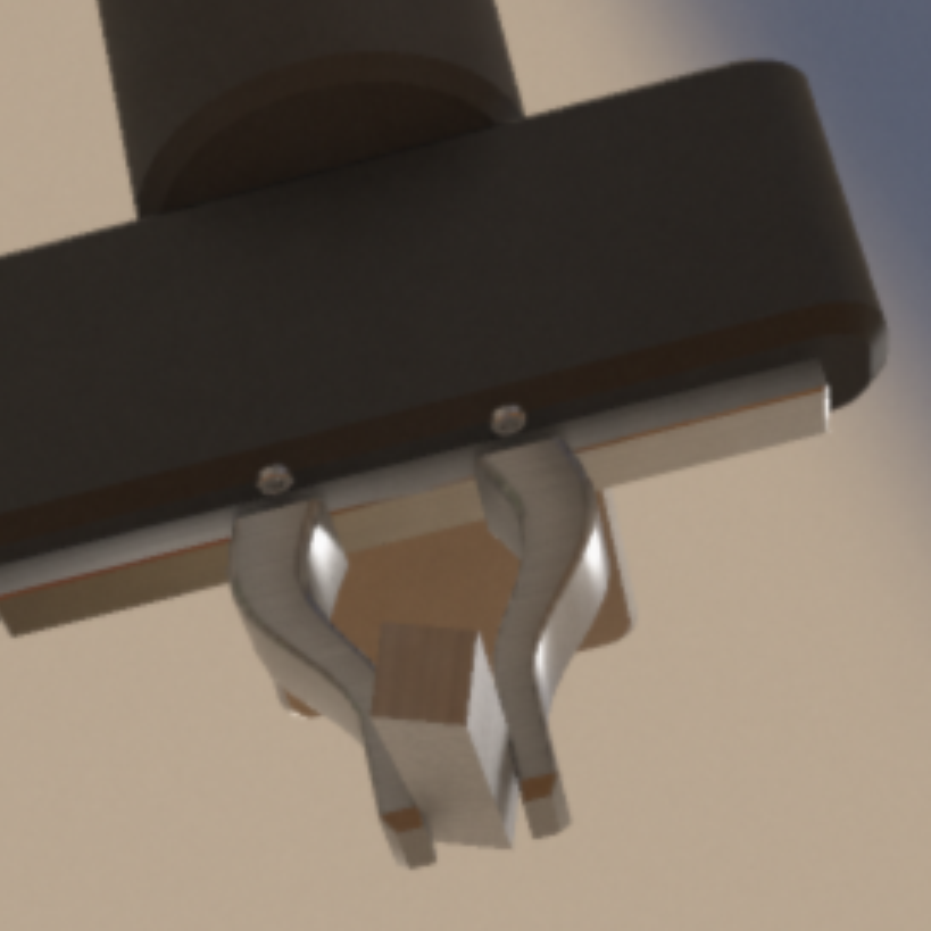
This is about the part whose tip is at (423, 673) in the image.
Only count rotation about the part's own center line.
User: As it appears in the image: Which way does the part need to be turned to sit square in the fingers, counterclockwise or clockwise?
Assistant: counterclockwise

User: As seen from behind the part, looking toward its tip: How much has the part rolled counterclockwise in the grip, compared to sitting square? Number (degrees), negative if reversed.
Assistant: 20

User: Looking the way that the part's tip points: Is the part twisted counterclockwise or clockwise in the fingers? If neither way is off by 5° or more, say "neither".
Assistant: counterclockwise

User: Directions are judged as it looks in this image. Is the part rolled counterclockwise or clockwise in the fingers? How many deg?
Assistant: clockwise, 20°
